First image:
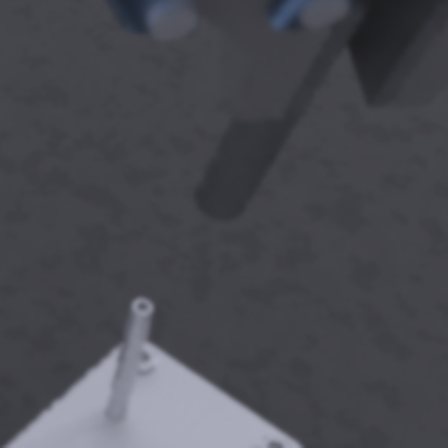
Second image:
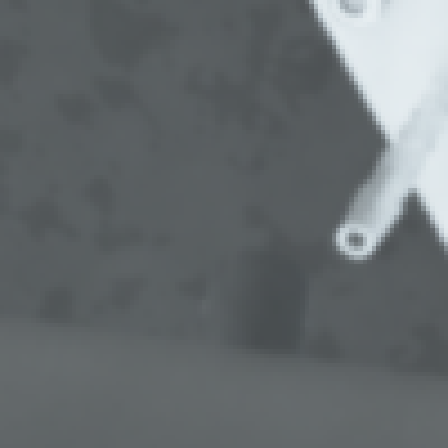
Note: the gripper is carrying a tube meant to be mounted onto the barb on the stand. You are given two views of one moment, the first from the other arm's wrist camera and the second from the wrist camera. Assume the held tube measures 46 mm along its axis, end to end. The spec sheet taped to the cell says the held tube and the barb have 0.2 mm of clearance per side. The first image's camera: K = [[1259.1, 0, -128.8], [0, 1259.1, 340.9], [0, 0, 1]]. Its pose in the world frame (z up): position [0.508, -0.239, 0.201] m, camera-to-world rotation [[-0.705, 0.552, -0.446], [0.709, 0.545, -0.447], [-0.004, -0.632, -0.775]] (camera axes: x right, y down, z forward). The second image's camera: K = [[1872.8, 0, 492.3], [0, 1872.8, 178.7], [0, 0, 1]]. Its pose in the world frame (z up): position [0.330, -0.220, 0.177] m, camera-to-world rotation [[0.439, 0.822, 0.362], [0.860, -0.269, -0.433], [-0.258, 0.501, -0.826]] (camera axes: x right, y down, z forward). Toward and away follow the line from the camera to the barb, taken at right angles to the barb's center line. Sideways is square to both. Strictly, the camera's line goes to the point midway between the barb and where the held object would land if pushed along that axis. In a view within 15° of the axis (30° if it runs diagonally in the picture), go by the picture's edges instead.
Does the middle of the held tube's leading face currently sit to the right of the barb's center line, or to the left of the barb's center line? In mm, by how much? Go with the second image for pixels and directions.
4.4 mm left
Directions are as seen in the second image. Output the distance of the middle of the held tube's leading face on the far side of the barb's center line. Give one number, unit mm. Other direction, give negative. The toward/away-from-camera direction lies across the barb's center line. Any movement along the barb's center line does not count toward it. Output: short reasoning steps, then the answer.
The second image: leading end at [259, 289], barb at [355, 241]
The first image: leading end at [219, 199], barb at [142, 306]
Let g be the gap along the axis, d the offset away from the second image's camera, and s the offset to the right in the second image
s ≈ -4.4 mm
In the second image it looks 6.7 mm out along the axis: 0.62 g + 0.79 d + 0.02 s = 6.7
In the first image it looks 7.0 mm across the axis (right is positive): -0.99 d + 0.13 s = 7.0
Solving: g = 20.7 mm, d = -7.6 mm
Answer: -7.6
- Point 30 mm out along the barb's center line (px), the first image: [177, 165]
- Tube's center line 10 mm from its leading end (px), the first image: [240, 162]
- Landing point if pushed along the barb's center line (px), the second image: [349, 152]
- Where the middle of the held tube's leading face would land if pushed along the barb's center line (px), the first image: [192, 292]
